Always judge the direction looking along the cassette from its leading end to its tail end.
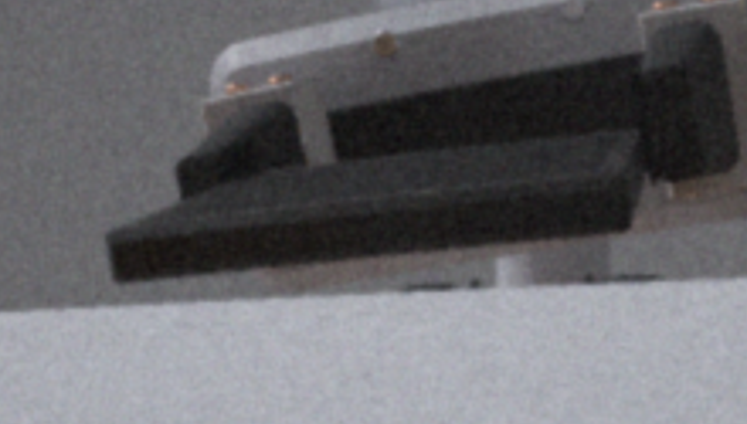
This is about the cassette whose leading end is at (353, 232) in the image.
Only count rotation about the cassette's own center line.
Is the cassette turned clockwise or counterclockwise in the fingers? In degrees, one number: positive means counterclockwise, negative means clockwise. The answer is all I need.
-4
